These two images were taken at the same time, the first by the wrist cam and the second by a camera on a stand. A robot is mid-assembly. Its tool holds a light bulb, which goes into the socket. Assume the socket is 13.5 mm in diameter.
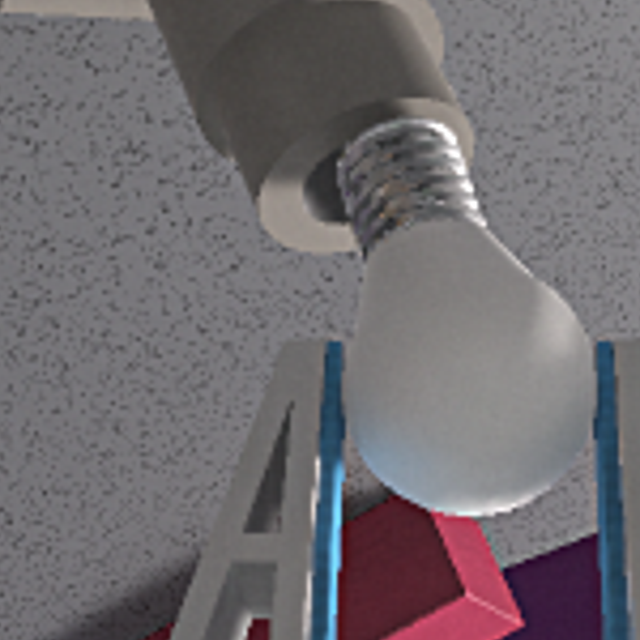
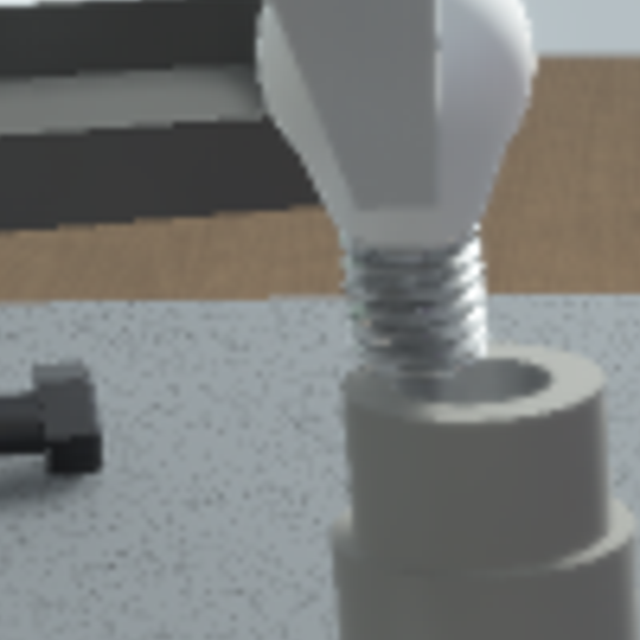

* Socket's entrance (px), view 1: (368, 179)
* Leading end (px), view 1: (395, 155)
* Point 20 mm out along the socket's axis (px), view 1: (445, 344)
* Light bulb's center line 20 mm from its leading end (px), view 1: (452, 333)
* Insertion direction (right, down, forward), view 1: [-0.38, -0.81, 0.45]
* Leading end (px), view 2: (418, 354)
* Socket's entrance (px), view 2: (473, 380)
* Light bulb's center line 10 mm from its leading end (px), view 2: (410, 242)
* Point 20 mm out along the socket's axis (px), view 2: (457, 144)
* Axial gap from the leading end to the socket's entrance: 1.7 mm
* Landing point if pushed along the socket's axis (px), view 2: (420, 373)
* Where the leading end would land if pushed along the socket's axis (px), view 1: (389, 142)

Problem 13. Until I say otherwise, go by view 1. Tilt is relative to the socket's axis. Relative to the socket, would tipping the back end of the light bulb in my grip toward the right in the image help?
Yes

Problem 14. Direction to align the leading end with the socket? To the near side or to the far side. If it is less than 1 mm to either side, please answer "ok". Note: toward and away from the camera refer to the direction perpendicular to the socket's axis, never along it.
Far side
